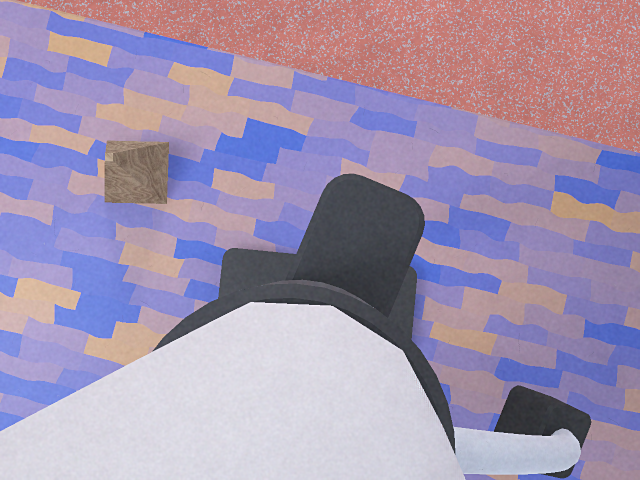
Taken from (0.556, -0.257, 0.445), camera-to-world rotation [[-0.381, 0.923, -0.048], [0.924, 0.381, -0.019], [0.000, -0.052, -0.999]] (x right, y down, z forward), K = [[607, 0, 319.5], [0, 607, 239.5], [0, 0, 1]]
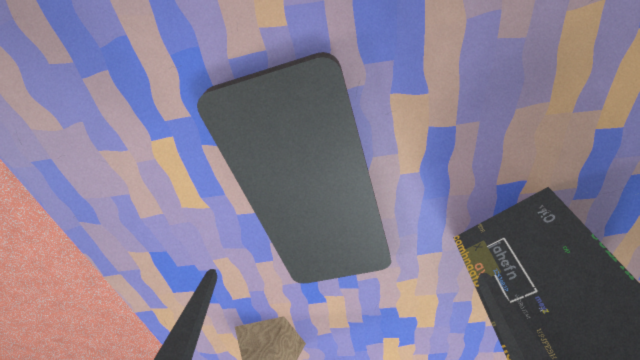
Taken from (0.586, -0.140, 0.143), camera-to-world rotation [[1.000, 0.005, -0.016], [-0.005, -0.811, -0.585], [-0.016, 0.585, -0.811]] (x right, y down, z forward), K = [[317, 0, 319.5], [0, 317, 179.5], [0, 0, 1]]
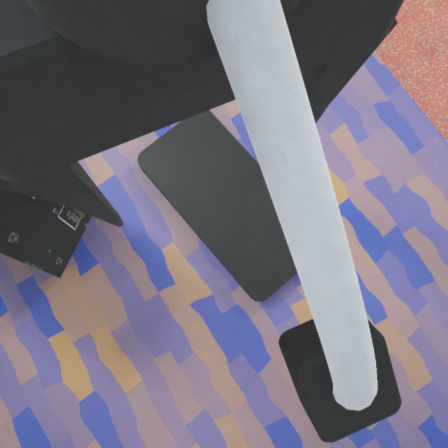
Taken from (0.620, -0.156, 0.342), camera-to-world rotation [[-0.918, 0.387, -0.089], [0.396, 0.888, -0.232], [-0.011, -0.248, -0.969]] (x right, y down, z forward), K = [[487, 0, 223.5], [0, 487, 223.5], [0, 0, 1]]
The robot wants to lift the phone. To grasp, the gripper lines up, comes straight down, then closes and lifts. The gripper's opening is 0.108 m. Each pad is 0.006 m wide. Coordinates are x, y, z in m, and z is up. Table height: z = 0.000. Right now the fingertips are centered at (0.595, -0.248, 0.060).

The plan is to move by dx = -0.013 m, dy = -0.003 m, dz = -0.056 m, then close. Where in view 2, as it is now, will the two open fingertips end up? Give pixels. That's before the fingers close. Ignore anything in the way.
(222, 194) and (414, 196)

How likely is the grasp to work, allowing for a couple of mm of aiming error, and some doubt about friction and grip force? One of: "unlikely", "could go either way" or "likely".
likely

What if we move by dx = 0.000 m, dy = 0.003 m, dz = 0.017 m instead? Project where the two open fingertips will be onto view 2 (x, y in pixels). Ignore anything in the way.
(201, 307) and (499, 311)

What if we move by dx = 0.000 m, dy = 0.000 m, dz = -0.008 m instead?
(221, 259) and (471, 262)

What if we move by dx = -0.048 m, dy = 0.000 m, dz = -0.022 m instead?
(127, 233) and (356, 236)
